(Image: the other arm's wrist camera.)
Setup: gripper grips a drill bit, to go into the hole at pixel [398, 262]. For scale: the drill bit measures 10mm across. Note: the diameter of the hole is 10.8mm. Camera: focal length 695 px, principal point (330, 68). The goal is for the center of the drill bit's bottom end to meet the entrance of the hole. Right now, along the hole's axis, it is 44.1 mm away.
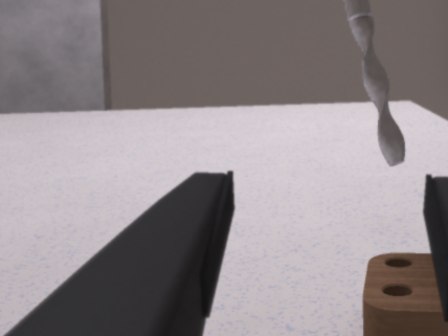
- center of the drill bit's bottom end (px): (397, 163)
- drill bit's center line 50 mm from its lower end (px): (366, 41)
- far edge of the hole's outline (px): (398, 257)
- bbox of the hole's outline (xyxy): [385, 257, 411, 266]
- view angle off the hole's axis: 70°
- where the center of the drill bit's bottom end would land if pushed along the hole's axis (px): (398, 277)
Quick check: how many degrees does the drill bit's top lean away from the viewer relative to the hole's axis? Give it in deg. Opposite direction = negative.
20
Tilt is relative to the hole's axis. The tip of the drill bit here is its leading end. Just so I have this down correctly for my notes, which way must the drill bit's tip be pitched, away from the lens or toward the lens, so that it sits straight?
Away
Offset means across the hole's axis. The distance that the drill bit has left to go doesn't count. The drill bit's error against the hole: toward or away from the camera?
Toward
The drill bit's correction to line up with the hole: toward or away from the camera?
Away
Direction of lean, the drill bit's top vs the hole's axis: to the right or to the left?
left
